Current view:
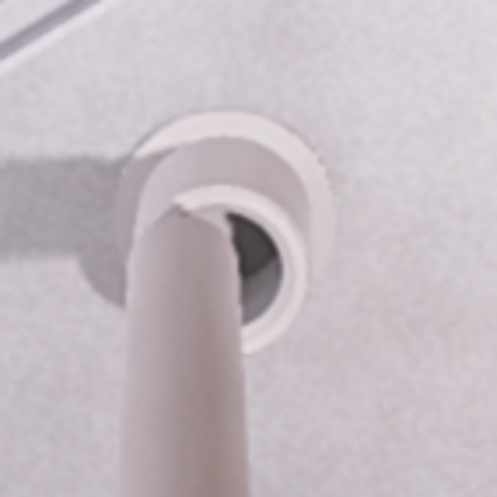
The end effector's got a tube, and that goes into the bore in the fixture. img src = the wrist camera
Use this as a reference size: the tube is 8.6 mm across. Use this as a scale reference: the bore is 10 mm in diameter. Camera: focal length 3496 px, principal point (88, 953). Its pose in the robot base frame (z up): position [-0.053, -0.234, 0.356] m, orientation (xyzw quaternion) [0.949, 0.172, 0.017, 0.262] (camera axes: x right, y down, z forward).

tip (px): (183, 269)
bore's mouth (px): (220, 275)
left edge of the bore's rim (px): (158, 270)
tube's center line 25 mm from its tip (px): (183, 357)
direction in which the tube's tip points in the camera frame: [0.02, -0.43, 0.90]
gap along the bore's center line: 8.3 mm
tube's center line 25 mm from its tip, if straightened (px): (171, 387)
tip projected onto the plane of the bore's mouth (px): (186, 234)
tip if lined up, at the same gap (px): (217, 311)
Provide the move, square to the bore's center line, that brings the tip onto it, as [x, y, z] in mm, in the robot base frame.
[3.7, -2.2, 0.0]
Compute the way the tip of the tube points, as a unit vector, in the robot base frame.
[0.00, -0.09, -1.00]
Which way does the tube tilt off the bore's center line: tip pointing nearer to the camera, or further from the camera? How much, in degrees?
5° further
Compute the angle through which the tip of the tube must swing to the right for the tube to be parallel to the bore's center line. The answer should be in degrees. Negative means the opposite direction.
+2
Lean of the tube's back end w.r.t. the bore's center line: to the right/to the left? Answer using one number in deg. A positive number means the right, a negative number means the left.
+2
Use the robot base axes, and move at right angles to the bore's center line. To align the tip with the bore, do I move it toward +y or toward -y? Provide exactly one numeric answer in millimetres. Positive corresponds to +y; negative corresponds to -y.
-2.2
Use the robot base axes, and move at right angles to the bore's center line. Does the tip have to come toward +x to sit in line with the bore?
yes
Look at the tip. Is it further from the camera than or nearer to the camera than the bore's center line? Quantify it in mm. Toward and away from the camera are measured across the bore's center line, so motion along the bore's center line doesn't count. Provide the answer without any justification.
3.2 mm nearer
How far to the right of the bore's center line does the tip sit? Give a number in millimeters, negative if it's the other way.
-3.0
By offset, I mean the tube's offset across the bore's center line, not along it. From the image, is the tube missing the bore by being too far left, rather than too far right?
Yes
